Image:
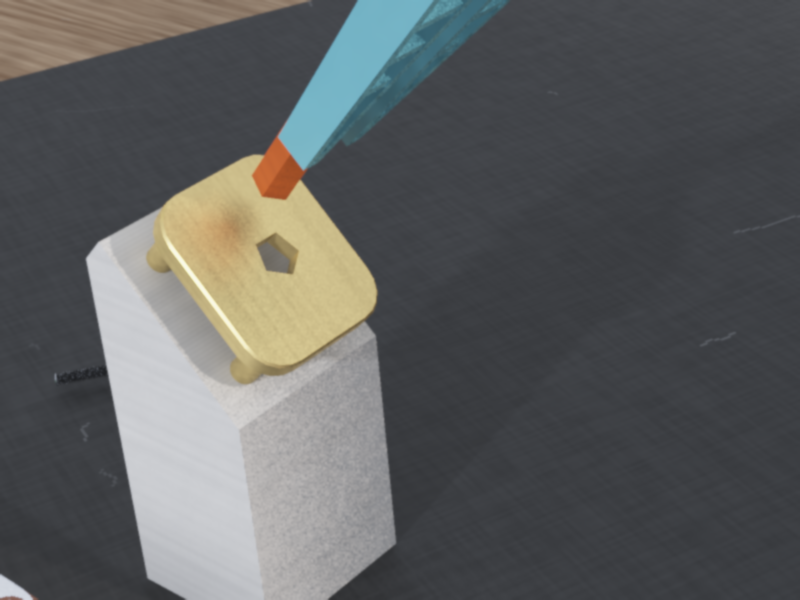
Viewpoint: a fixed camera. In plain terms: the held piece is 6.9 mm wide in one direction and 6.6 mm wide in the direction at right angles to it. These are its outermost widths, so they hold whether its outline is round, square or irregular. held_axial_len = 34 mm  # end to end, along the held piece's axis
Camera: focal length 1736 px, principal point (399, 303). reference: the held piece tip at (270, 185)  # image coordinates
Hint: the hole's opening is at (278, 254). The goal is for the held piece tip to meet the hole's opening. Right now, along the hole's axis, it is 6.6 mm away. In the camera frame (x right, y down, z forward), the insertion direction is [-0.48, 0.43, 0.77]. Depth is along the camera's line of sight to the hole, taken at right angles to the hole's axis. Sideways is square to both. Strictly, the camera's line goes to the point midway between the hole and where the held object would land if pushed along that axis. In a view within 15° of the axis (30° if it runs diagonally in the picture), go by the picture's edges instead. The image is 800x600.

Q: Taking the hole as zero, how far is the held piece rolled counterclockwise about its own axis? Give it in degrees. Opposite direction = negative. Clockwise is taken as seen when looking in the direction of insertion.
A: 0
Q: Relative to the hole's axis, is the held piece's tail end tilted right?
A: no
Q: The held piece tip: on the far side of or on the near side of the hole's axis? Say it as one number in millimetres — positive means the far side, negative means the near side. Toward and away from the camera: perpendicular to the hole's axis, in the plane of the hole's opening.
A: 5
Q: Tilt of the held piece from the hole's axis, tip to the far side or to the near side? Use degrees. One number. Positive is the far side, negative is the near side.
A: -2
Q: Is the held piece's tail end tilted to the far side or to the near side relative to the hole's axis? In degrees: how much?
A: 2 degrees to the far side
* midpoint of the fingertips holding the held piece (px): (319, 137)
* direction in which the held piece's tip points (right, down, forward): [-0.43, 0.51, 0.75]
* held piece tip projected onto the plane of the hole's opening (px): (254, 204)
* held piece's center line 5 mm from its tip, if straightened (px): (283, 170)
